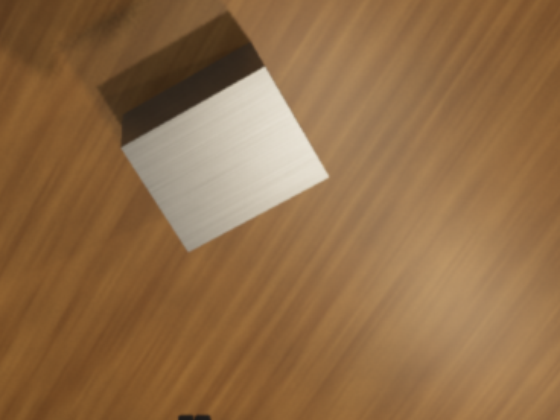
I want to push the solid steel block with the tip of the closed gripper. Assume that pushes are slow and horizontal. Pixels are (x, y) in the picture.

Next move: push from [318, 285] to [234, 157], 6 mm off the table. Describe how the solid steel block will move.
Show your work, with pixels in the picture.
In the picture, it goes mostly up.
The center of mass is at [220, 144]. Projected to the push's height, it's at [217, 133].
The push's line passes through the center of mass.
Pushing up, through the center of mass, slides it with almost no turn.
Answer: It slides along with almost no turn.
